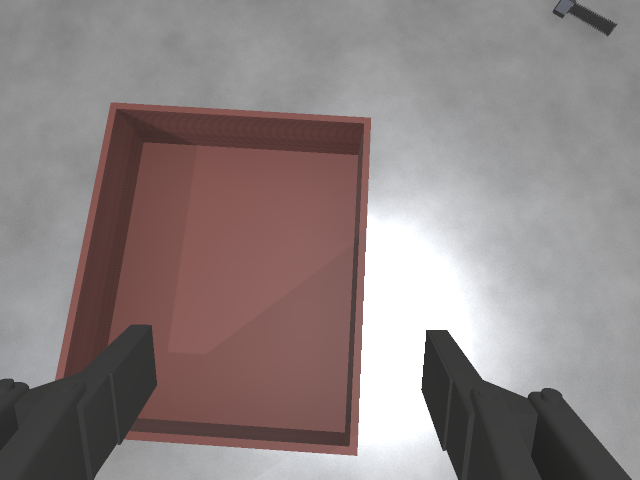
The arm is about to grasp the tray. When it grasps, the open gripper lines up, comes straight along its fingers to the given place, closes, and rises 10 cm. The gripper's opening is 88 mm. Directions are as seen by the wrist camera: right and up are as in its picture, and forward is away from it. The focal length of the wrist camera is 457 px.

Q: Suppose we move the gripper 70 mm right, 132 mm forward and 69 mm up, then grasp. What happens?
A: It's held firmly, and lifts cleanly.

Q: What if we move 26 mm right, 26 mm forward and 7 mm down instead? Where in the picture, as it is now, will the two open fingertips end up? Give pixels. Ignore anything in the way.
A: [245, 357] and [475, 361]

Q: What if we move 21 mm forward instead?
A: [174, 341] and [410, 345]
